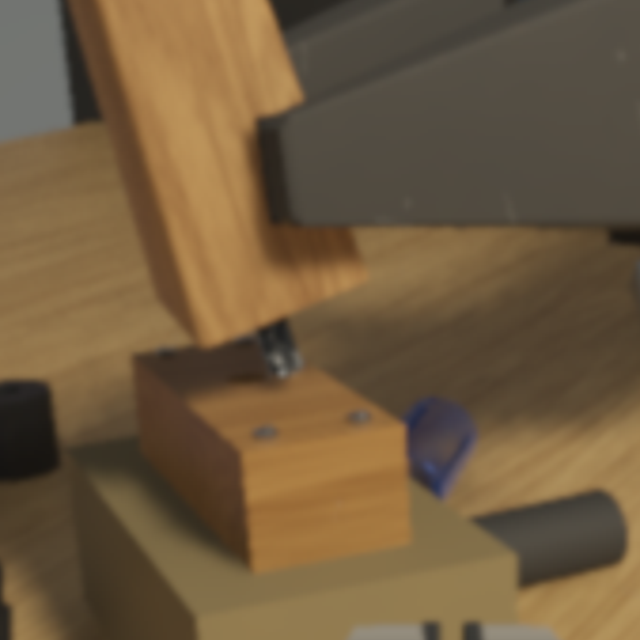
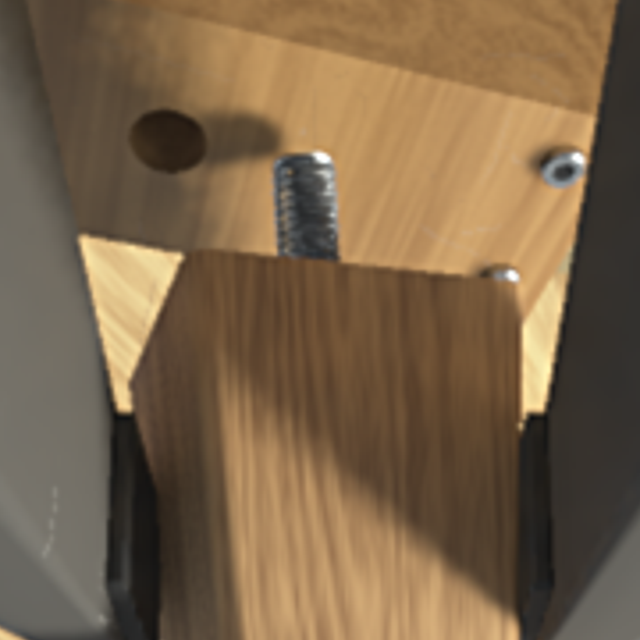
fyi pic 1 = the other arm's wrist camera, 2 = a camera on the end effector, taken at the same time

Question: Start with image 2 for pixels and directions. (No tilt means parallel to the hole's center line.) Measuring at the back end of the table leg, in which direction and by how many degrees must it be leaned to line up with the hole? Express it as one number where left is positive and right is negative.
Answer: +3°

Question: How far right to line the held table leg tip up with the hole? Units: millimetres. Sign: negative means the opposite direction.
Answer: -12.4

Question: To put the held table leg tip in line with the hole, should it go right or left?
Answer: left

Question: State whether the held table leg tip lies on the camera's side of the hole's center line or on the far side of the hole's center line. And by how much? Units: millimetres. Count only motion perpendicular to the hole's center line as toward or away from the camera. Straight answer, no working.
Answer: camera's side, 1.3 mm

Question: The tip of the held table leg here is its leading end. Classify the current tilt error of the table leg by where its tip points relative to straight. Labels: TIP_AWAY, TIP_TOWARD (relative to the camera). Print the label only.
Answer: TIP_TOWARD

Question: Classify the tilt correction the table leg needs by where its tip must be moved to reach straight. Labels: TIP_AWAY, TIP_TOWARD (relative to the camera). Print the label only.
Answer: TIP_AWAY
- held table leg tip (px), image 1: [286, 370]
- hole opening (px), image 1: [246, 378]
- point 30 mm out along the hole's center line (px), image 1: [231, 207]
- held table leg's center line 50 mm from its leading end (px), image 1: [193, 89]
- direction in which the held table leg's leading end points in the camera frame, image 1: [0.26, 0.82, 0.51]
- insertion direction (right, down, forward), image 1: [0.06, 0.93, 0.35]
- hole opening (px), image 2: [168, 142]
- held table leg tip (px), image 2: [303, 166]
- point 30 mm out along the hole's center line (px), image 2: [166, 422]
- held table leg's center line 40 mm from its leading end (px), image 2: [328, 603]
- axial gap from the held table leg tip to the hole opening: 3.5 mm
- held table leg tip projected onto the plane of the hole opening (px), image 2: [302, 136]
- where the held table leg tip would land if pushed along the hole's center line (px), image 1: [288, 390]

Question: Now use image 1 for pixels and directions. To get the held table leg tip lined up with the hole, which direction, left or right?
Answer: left

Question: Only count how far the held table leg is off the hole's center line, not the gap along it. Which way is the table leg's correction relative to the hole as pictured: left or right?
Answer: Left
